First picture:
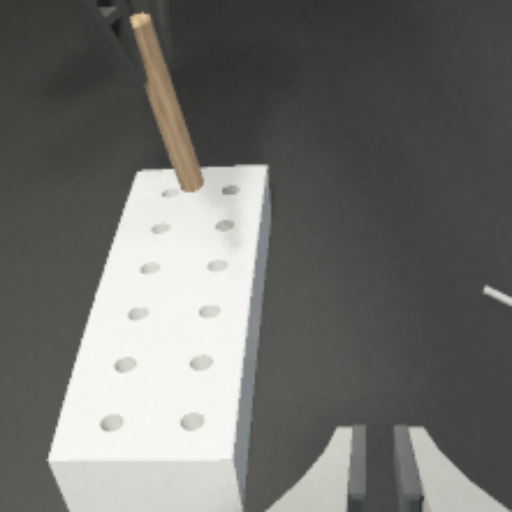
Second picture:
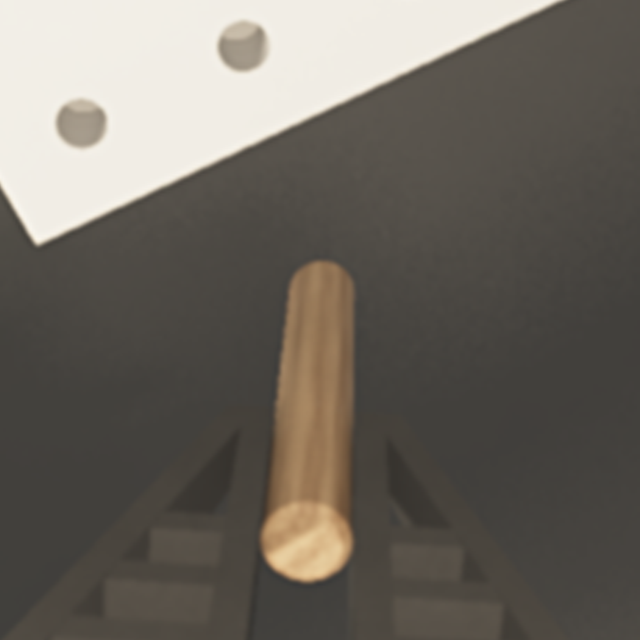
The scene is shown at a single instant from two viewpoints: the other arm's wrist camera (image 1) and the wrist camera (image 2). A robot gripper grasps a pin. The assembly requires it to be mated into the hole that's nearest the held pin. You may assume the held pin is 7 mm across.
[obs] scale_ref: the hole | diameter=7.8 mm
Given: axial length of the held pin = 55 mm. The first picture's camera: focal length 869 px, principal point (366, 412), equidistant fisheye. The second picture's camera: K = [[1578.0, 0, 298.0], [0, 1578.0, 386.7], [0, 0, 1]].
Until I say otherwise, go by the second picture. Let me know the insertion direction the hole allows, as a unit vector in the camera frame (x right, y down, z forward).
[-0.11, -0.49, 0.87]
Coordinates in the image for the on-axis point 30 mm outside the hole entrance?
(263, 117)
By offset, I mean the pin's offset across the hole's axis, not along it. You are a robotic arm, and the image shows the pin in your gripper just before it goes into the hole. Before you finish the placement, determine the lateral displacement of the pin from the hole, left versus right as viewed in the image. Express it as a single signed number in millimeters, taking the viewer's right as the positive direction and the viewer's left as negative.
+1.3 mm
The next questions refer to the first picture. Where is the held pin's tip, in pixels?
(193, 186)
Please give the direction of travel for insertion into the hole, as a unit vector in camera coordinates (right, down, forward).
[0.00, 0.68, 0.74]
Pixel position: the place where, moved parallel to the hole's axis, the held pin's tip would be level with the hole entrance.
(220, 361)
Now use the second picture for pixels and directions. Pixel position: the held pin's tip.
(322, 289)
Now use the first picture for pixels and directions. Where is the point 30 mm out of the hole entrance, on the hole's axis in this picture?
(188, 293)
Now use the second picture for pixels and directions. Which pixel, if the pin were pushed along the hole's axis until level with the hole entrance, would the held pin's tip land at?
(264, 84)
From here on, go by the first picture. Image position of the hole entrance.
(201, 362)
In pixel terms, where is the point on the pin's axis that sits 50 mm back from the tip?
(141, 35)
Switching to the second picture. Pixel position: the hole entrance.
(244, 46)
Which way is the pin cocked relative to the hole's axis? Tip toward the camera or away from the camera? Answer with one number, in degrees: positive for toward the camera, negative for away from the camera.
-7
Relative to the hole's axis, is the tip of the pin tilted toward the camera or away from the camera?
away
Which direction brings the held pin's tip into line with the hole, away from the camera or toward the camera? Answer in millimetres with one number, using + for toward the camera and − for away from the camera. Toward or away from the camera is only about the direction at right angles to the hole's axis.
6.3
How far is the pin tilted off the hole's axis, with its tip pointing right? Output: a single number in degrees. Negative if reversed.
7
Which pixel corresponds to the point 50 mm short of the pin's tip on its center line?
(308, 515)
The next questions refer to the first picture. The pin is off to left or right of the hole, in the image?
Right
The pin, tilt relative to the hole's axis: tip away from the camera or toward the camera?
away
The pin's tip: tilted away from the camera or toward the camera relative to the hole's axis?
away
